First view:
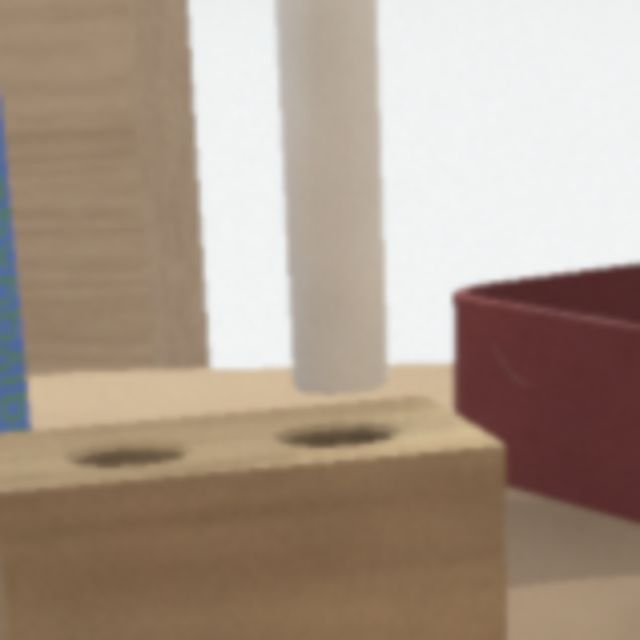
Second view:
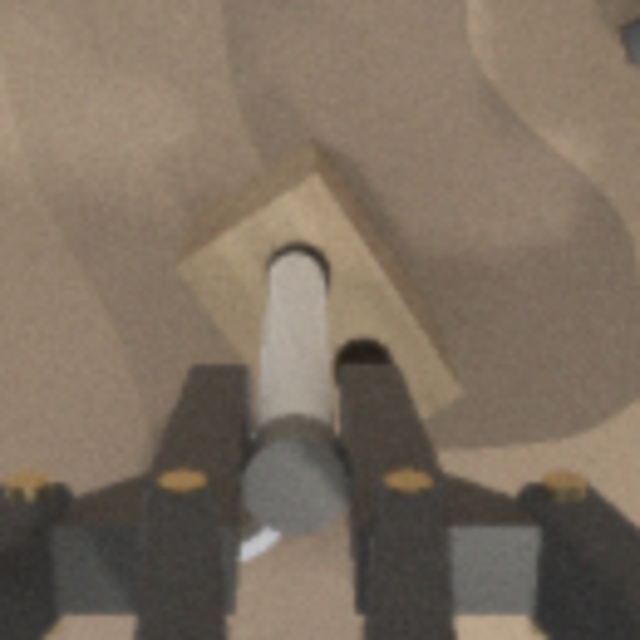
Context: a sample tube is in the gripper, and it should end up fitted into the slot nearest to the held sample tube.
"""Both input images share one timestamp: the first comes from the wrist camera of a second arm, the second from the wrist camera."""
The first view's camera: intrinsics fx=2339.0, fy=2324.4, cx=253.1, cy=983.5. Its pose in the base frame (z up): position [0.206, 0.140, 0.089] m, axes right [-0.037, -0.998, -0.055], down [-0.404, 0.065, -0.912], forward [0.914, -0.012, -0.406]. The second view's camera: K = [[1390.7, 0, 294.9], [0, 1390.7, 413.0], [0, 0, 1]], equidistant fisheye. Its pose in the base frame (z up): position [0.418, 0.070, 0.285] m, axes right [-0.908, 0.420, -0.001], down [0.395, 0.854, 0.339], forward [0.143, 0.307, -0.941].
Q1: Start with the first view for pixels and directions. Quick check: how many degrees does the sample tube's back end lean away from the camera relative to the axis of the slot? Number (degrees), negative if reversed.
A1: 0

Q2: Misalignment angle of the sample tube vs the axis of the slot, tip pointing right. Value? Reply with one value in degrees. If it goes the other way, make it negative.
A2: 0
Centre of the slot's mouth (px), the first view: [337, 434]
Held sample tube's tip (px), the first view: [341, 387]
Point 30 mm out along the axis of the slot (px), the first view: [325, 119]
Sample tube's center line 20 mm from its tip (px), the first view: [332, 178]
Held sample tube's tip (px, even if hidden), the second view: [295, 279]
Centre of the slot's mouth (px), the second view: [299, 274]
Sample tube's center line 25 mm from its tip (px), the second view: [295, 318]
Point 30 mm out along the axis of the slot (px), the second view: [299, 321]
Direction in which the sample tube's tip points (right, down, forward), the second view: [0.00, -0.34, 0.94]
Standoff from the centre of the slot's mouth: 5 mm
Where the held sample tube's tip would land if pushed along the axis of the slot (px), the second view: [295, 273]
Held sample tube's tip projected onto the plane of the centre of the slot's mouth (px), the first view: [342, 433]
